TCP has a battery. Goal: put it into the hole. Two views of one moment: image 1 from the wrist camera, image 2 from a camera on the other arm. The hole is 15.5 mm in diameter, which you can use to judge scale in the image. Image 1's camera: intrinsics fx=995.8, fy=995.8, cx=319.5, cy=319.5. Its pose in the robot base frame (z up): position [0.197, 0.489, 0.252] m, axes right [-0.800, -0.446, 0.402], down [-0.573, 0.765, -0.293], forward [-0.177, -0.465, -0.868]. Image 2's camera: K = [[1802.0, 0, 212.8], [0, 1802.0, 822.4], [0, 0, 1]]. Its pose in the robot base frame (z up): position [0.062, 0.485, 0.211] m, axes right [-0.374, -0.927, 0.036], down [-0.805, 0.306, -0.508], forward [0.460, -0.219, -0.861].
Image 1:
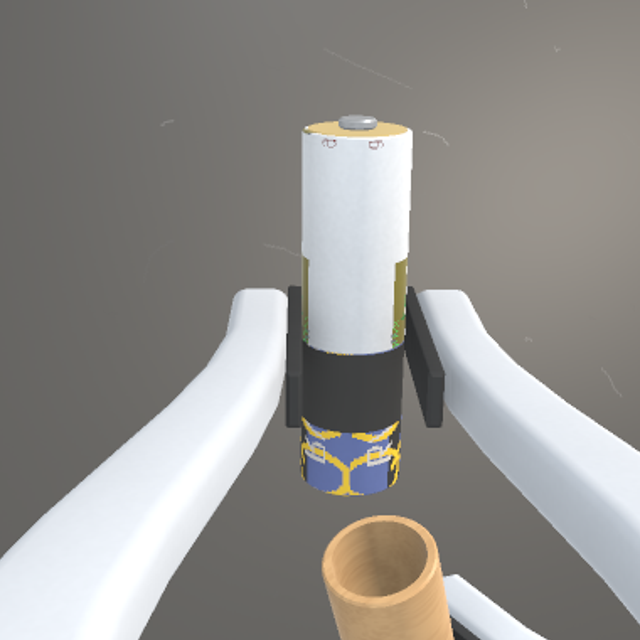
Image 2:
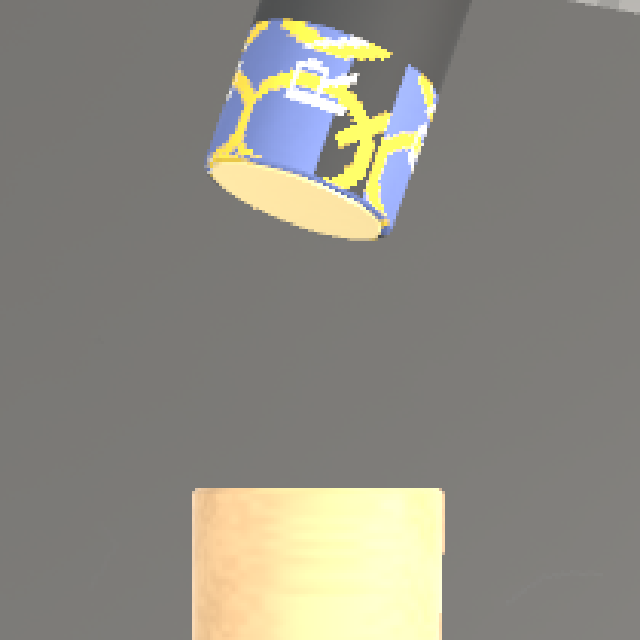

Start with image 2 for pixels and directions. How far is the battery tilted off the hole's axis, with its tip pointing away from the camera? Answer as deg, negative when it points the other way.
-6

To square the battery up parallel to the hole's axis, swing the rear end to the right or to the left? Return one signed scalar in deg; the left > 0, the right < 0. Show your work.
Tip at (296, 202)
10 mm back along its center line: (343, 67)
If it were straight, that would be at (297, 56)
The difference has a component of 45.5 px to the right
At about 14.01 px/mm, that's 45.5 / 14.01 = 3.2 mm
Its rear end leans asin(3.2 / 10) = 19° that way, so its tip points to the left
=> 19
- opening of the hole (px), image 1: (379, 557)
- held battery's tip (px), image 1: (349, 473)
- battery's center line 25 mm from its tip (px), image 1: (353, 311)
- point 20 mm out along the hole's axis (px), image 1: (357, 467)
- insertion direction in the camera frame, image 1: [0.19, 0.80, 0.57]
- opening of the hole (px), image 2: (317, 488)
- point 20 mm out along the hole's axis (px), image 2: (321, 207)
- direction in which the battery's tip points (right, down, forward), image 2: [-0.33, 0.94, 0.09]
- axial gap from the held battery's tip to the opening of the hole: 20.3 mm
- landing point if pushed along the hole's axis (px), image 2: (293, 488)
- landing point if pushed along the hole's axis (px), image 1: (371, 565)

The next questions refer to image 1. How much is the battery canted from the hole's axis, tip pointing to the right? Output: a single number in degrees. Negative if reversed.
-13

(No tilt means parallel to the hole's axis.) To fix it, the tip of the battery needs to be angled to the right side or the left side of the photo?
It needs to be angled to the right side.
